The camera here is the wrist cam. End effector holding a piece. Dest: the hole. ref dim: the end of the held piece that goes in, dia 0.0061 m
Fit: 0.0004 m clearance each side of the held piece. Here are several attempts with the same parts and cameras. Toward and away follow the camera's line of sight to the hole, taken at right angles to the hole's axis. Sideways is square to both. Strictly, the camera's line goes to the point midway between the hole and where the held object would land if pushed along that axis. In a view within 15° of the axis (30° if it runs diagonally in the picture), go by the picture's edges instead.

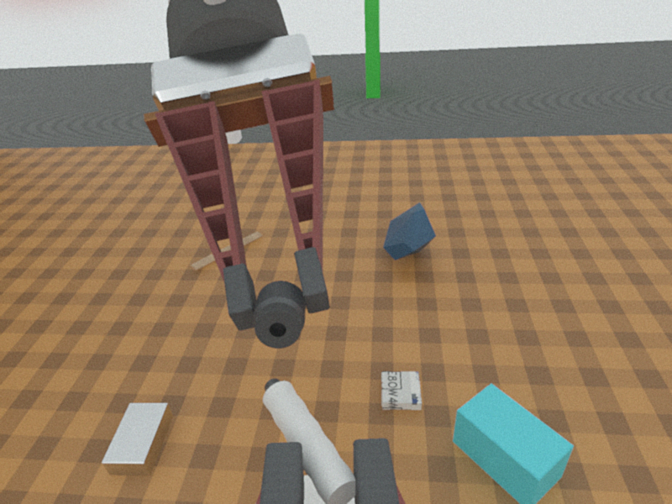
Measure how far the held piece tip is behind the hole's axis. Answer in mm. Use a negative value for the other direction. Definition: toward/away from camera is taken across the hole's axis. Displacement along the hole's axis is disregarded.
+4

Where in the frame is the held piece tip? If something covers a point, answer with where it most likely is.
(272, 385)

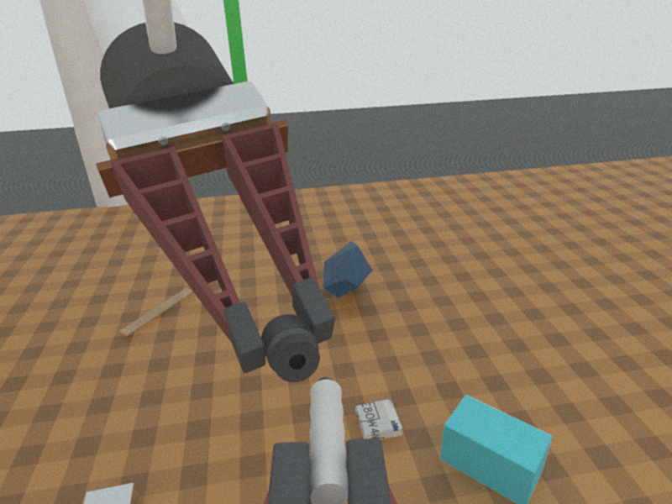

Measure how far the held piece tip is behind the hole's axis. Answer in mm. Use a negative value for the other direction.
+3

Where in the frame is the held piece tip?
(325, 383)

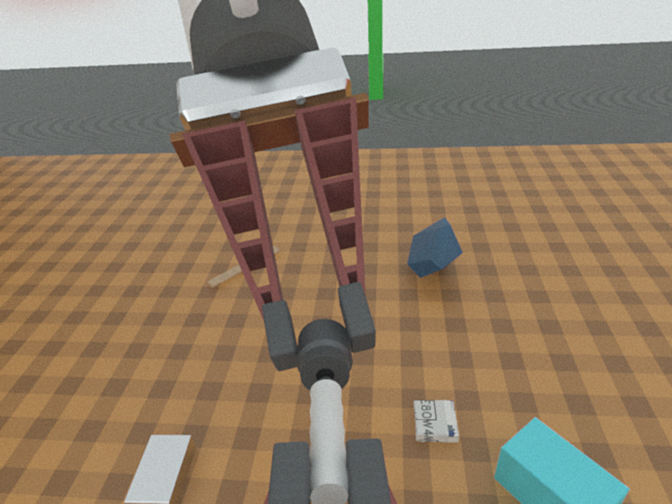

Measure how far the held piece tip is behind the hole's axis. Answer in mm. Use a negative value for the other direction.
0

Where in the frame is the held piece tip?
(325, 383)

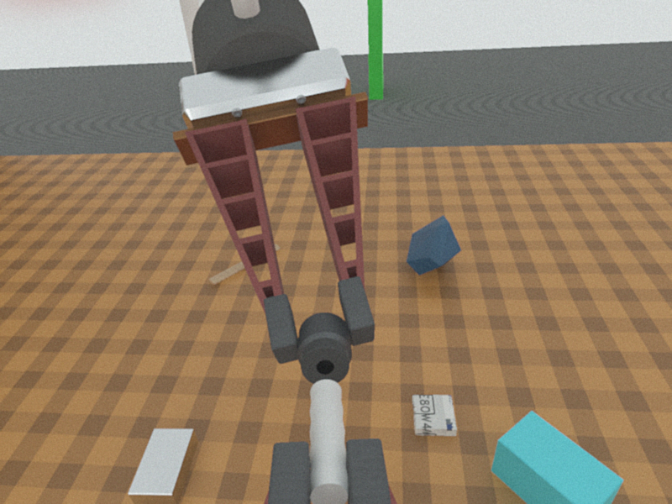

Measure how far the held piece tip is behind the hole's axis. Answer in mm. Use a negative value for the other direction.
0

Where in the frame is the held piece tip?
(325, 383)

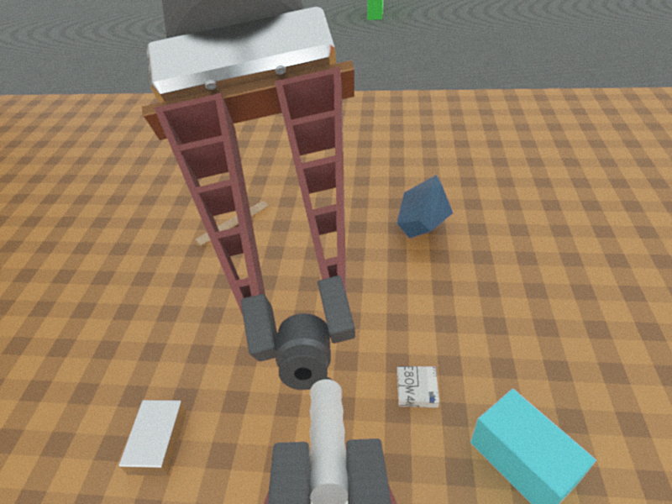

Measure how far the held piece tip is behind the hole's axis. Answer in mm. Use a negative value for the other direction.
-2

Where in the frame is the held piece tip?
(325, 383)

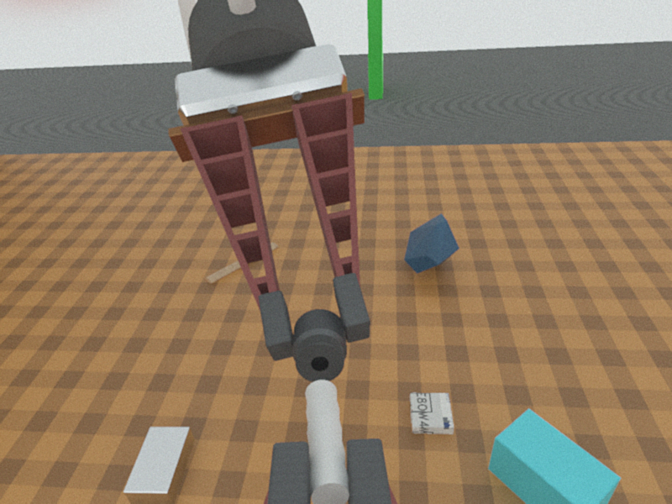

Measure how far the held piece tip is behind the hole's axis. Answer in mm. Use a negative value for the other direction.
+2

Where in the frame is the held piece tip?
(320, 383)

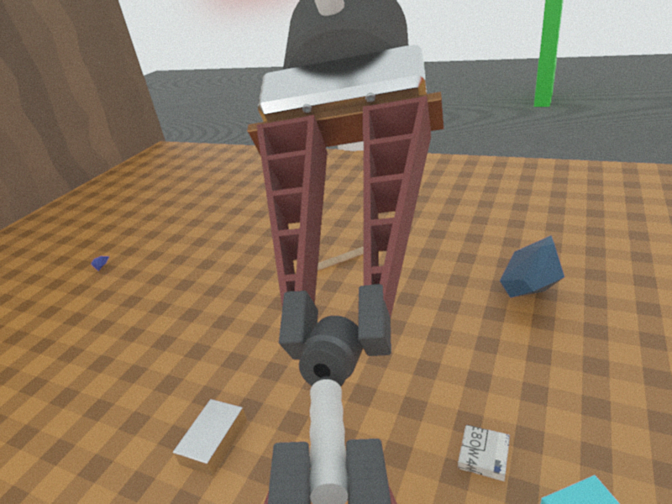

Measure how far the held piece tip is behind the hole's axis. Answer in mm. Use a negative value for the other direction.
+1

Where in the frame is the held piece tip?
(325, 383)

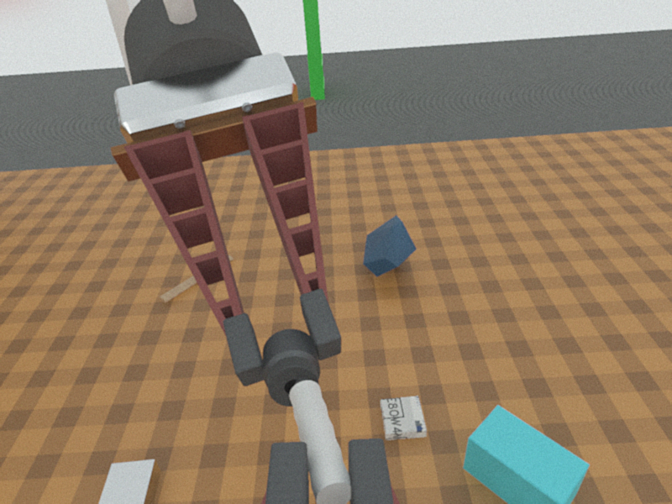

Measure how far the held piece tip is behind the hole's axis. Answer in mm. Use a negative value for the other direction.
-2

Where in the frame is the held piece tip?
(302, 384)
